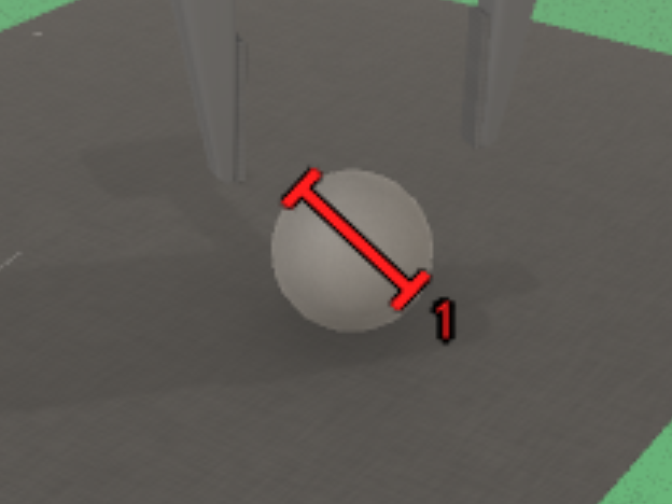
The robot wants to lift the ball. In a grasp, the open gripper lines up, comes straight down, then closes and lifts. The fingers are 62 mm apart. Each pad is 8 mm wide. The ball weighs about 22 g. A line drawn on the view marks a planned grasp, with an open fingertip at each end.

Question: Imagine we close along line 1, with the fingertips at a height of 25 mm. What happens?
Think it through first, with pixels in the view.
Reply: Open fingertips: (301, 188) and (410, 290)
Way in: clear.
The fingers overlap it by 17 mm from their tips.
Width at the pads: 39 mm
Once gripped, the pads press on it about 10° from head-on.
Weight: about 22 g
Center of mass: (352, 251), 0 mm horizontally from the middle of where it's gripped
The pads can hold that.
Answer: It's held firmly, and lifts cleanly.
